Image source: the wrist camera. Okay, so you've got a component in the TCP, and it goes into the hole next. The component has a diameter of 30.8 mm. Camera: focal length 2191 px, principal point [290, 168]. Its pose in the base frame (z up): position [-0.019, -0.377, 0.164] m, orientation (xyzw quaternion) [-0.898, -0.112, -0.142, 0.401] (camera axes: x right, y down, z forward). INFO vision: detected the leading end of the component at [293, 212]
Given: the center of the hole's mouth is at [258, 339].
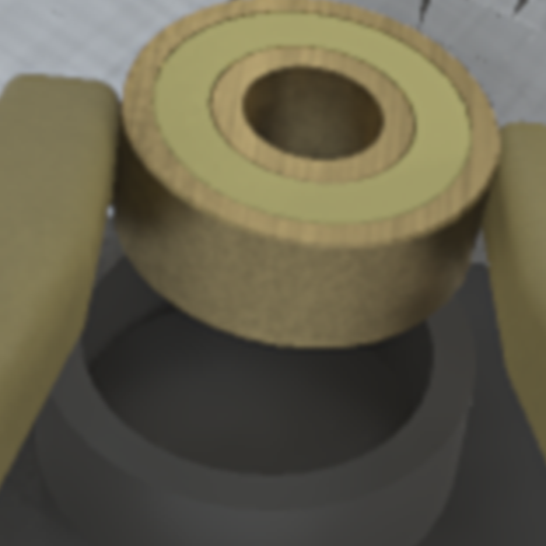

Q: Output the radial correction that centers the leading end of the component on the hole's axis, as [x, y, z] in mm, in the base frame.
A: [-1.6, -0.5, -0.4]
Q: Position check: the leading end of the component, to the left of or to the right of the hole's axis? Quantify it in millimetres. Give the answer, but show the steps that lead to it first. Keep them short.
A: Leading end at [293, 212], hole at [258, 339]
Gap along the axis ≈ 15.2 mm
Pushed straight in, it lands at [277, 338]
Its miss has a component of 18.9 px to the right
Scale that way ≈ 11.33 px/mm
Offset = 18.9 / 11.33 = 1.7 mm
Answer: Right, 1.7 mm
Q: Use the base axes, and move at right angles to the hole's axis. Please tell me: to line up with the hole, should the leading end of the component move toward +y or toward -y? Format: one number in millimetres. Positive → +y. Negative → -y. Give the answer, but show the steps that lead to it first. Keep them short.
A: Move to the right ≈ -1.7 mm, along [0.97, 0.01, 0.26]
Move further from the camera ≈ -0.4 mm, along [-0.01, 1.00, 0.00]
y: -1.7 × 0.01 + -0.4 × 1.0 = -0.4 mm
Answer: -0.4
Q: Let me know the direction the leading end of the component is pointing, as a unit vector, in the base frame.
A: [0.21, 0.01, -0.98]
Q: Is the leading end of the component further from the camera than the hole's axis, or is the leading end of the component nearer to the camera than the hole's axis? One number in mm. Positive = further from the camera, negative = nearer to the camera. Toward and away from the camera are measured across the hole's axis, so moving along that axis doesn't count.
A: 0.4
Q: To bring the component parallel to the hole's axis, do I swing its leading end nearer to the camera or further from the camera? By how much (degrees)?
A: 0°
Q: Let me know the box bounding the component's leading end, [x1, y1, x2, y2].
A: [110, 93, 473, 346]
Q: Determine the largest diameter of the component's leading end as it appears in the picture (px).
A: 366 px
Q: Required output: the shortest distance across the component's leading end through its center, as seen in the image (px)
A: 247 px
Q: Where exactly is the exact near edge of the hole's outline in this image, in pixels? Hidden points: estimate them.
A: [240, 473]
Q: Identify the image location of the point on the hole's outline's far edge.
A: [273, 220]
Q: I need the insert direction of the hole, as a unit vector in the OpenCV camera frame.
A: [-0.09, 0.75, 0.66]
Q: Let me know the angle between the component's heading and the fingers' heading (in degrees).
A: 71°
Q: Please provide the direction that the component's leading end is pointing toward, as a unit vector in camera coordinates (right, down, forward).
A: [-0.14, 0.74, 0.66]
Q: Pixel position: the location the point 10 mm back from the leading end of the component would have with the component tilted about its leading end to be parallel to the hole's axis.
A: [305, 121]
